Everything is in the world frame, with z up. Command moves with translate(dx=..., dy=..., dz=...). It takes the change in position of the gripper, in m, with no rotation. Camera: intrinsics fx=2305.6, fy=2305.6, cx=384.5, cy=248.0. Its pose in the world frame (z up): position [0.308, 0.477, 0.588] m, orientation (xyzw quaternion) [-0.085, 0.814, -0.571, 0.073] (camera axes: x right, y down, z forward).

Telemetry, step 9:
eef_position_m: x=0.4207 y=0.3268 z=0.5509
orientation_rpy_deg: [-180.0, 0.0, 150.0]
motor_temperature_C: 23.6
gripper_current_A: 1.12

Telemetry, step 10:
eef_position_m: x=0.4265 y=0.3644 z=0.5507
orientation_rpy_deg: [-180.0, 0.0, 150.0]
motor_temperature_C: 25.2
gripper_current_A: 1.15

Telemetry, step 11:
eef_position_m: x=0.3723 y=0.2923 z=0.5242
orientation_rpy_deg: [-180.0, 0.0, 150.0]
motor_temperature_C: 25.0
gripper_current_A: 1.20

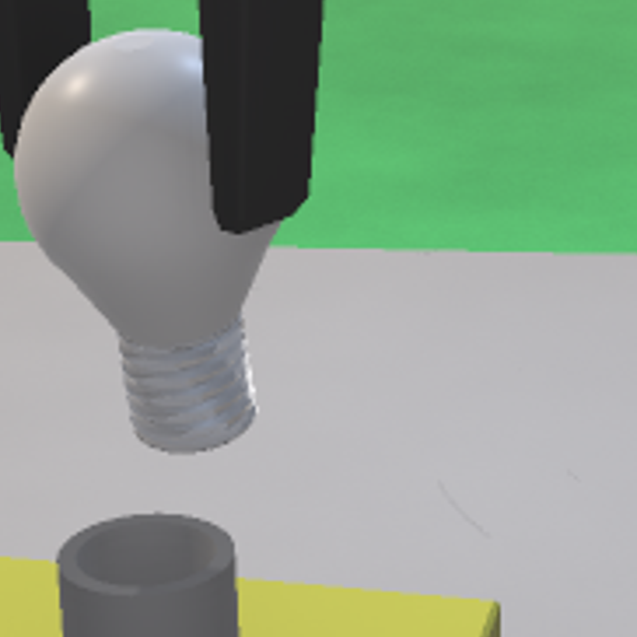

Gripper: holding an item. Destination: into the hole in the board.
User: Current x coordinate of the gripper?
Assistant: 0.3723 m
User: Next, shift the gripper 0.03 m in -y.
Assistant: translate(dx=0.0000, dy=-0.0300, dz=0.0000)
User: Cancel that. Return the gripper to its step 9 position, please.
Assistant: translate(dx=0.0484, dy=0.0345, dz=0.0267)
